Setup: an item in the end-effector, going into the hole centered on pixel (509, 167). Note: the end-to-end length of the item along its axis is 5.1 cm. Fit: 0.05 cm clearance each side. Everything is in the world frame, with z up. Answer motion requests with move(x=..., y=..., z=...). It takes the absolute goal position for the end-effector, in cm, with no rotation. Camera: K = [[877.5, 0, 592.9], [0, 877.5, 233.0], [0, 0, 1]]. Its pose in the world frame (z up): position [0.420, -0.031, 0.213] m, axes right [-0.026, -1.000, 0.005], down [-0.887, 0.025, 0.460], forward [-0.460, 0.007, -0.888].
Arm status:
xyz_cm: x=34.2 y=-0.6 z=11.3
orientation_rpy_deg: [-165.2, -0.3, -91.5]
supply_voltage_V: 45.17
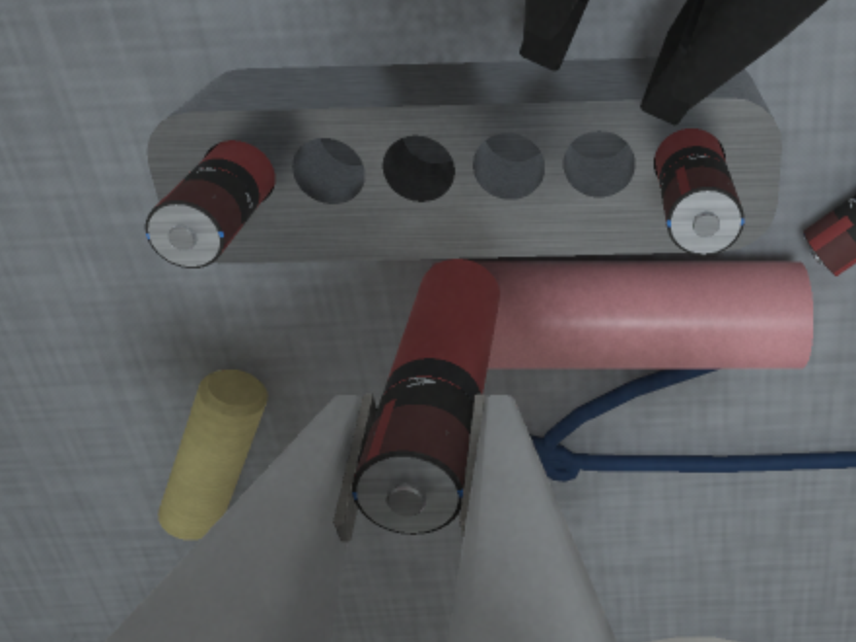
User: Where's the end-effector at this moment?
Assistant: x=34.2 y=-0.6 z=11.3

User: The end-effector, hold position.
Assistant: move(x=34.2, y=-0.6, z=11.3)

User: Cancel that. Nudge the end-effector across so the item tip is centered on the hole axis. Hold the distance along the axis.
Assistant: move(x=35.0, y=-1.2, z=11.3)
